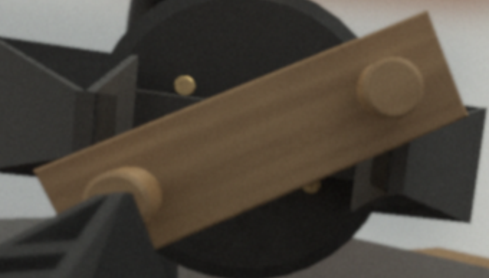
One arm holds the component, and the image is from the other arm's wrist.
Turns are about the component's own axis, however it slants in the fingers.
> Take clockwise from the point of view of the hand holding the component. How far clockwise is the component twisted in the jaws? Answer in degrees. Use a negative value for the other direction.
30
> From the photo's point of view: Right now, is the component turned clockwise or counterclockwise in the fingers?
Counterclockwise
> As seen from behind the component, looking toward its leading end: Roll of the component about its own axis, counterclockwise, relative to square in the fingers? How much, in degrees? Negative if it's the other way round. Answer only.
-30
